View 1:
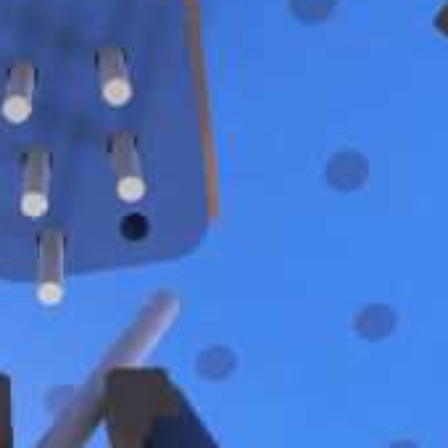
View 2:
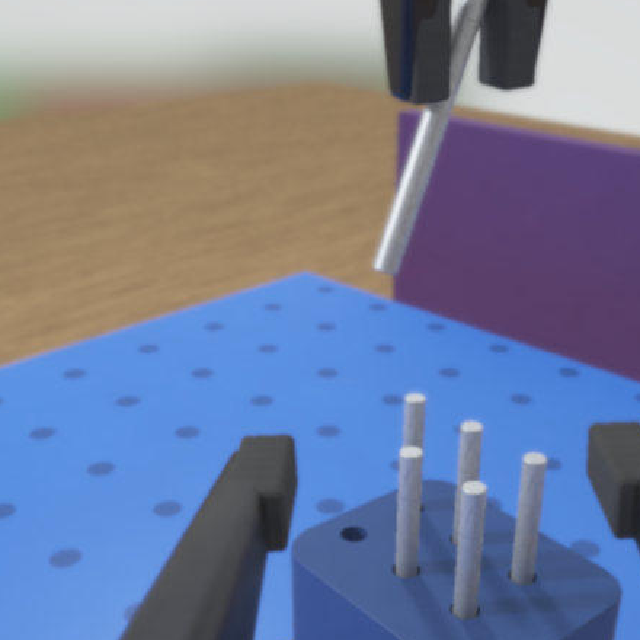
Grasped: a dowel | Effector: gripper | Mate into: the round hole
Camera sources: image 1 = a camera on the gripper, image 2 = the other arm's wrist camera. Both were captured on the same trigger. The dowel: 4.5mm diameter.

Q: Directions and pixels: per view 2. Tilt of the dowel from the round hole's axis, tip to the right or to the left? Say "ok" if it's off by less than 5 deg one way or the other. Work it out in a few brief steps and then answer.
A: Tip at (384, 271)
30 mm back along its center line: (439, 104)
If it were straight, that would be at (389, 96)
The difference has a component of 52.1 px to the right
At about 5.96 px/mm, that's 52.1 / 5.96 = 8.7 mm
Its tail end leans asin(8.7 / 30) = 17° that way, so its tip points to the left
So: Left

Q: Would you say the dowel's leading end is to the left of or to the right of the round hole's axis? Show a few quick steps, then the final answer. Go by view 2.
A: Tip at (384, 271), round hole at (353, 533)
Gap along the axis ≈ 62.0 mm
Pushed straight in, it lands at (377, 558)
Its miss has a component of 23.6 px to the right
Scale that way ≈ 4.74 px/mm
Offset = 23.6 / 4.74 = 5.0 mm
So: Right

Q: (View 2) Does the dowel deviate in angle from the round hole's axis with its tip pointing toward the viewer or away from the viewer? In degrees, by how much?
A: Toward, 12 deg

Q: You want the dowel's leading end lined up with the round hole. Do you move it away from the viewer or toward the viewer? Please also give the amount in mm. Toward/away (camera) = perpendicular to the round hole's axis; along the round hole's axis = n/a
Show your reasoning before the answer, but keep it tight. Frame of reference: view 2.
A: View 2: tip at (384, 271), round hole at (353, 533)
View 1: tip at (164, 304), round hole at (134, 227)
Let g be the gap along the axis, d the offset away from view 2's camera, and s the offset to the right in view 2
s ≈ 5.0 mm
In view 2 it looks 46.4 mm out along the axis: 0.83 g + 0.56 d - 0.01 s = 46.4
In view 1 it looks 2.3 mm across the axis (right is positive): -0.68 d - 0.73 s = 2.3
Solving: g = 61.9 mm, d = -8.7 mm
So: Away, 8.7 mm
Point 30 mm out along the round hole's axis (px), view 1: (144, 284)
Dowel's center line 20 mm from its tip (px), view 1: (120, 363)
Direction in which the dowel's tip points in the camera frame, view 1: [0.39, -0.41, 0.82]
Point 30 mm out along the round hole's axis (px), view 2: (355, 409)
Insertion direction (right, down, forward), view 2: [-0.03, 0.89, 0.44]
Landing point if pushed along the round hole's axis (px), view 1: (137, 178)
